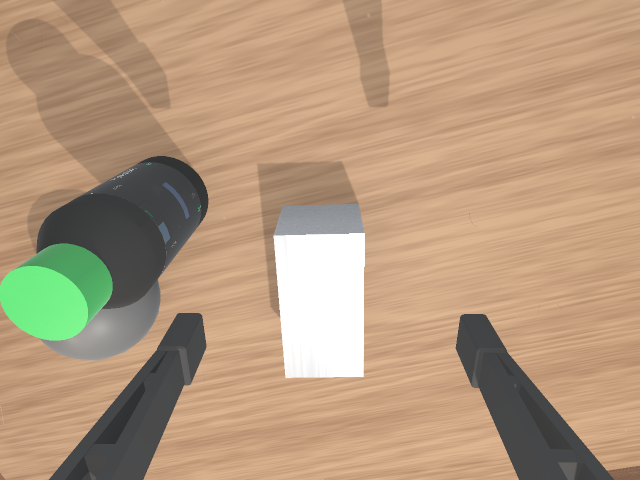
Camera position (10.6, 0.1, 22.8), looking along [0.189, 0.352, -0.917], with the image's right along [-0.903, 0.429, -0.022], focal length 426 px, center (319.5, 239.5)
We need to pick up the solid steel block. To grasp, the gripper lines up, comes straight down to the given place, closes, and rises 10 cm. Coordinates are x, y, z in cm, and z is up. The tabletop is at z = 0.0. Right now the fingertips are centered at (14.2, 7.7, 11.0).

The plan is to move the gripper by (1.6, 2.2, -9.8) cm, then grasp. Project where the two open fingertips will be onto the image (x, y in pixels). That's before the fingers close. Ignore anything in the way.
(248, 267) and (395, 268)

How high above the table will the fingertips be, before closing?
1.2 cm

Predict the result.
It's held firmly, and lifts cleanly.
